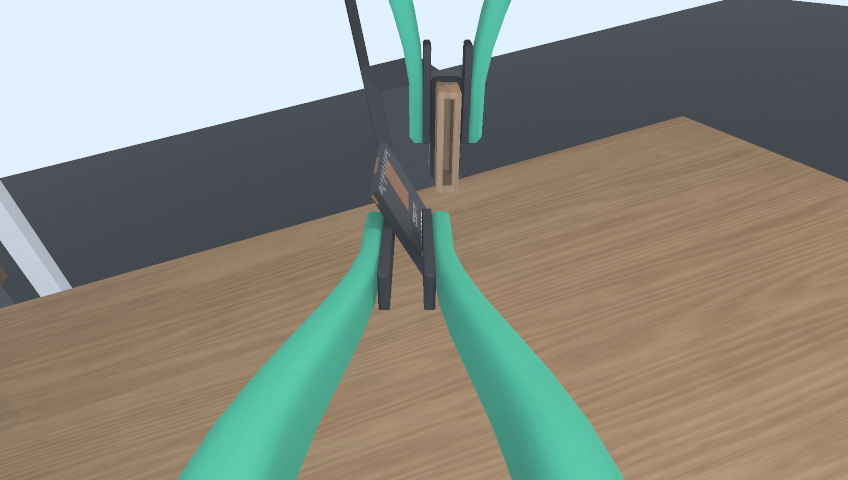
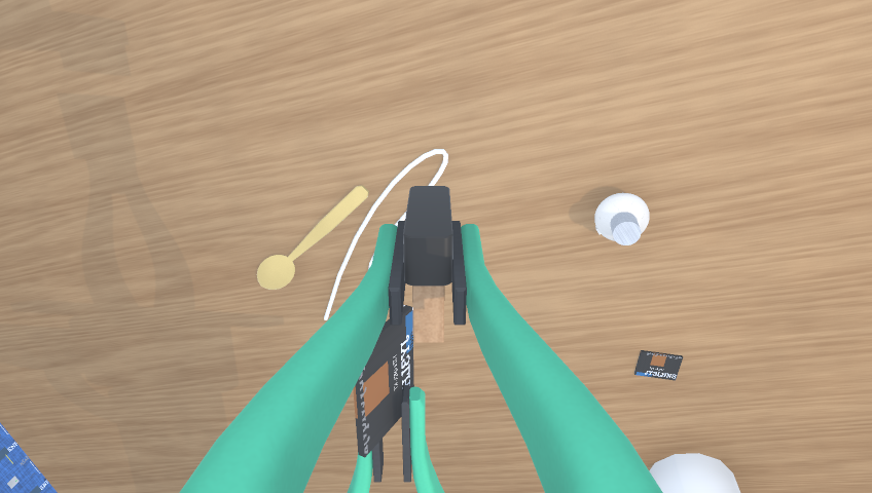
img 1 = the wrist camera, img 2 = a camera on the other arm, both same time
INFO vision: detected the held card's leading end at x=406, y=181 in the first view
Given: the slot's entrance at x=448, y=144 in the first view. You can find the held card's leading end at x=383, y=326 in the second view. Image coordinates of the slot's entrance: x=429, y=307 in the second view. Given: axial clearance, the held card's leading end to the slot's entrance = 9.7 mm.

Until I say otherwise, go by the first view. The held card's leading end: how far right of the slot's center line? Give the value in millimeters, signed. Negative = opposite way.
-12
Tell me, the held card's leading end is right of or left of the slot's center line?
Left
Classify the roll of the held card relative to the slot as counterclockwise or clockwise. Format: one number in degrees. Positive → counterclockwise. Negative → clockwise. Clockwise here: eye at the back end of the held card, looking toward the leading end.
29
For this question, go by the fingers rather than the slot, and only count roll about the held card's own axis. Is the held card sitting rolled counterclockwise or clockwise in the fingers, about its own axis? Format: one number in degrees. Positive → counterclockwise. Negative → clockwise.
29
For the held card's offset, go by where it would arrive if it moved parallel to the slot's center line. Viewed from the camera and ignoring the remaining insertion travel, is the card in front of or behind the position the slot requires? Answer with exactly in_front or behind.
behind
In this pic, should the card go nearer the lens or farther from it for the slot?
Nearer
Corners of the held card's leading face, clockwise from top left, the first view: x=378, y=145, x=386, y=141, x=431, y=216, x=424, y=219
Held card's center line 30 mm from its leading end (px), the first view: x=404, y=234
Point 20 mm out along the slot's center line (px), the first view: x=453, y=170
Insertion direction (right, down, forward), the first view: [-0.02, -0.47, 0.88]
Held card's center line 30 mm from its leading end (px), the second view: x=387, y=421
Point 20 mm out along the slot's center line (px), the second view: x=429, y=378
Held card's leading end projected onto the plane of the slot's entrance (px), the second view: x=381, y=292
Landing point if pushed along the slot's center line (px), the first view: x=406, y=168
